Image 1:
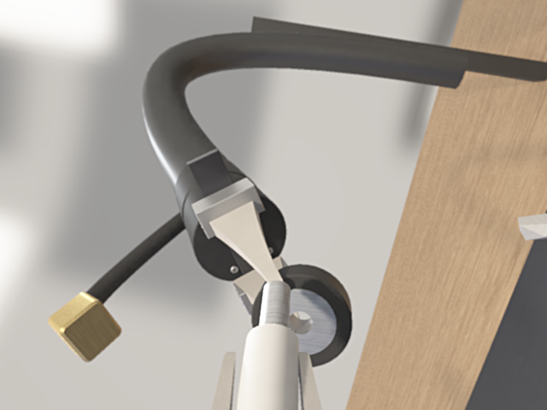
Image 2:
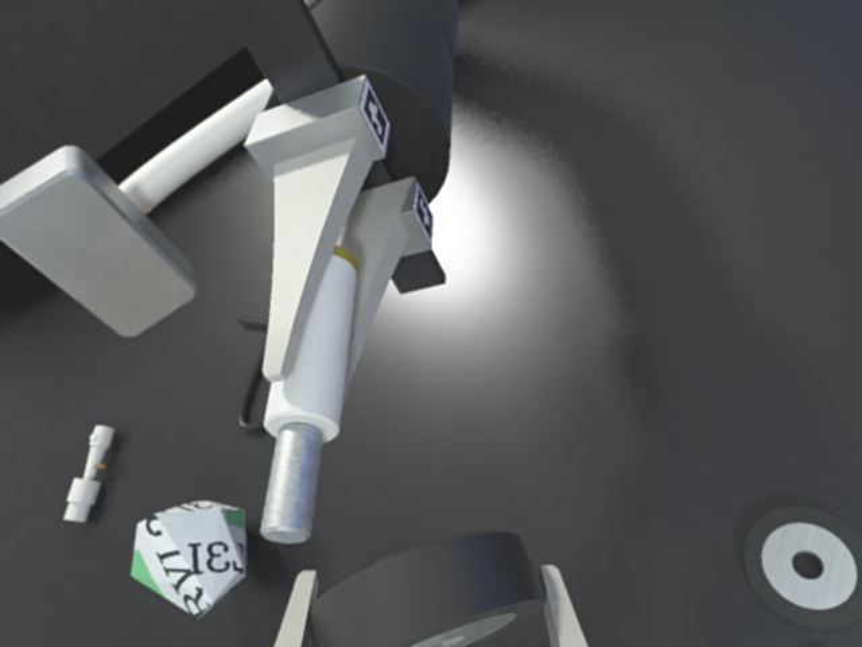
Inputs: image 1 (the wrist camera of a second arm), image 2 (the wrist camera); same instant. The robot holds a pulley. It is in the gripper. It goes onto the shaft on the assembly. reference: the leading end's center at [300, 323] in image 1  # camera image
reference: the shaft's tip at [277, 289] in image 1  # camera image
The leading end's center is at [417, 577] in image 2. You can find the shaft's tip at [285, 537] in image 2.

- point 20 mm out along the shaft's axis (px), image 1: [280, 255]
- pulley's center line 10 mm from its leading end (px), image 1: [302, 311]
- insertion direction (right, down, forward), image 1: [-0.07, 0.51, -0.86]
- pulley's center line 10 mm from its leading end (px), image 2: [434, 632]
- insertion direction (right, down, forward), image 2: [0.01, -0.82, 0.58]
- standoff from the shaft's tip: 7.1 mm
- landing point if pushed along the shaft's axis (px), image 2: [418, 539]
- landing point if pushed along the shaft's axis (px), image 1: [300, 336]
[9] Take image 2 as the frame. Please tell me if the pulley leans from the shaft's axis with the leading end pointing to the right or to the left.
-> left
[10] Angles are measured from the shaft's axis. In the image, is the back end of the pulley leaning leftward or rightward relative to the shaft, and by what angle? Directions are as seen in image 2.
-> Rightward, 20°
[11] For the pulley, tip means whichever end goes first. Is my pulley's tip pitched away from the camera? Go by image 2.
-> Yes.
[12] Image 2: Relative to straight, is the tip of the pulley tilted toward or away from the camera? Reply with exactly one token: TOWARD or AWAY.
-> AWAY
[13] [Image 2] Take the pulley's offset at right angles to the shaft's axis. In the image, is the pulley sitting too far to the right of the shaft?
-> Yes
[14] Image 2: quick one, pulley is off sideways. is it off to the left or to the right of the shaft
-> to the right
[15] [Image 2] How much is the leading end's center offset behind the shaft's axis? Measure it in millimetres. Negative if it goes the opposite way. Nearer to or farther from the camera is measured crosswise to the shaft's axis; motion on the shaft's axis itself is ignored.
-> -3.6
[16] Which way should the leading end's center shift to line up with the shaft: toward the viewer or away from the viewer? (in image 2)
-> away
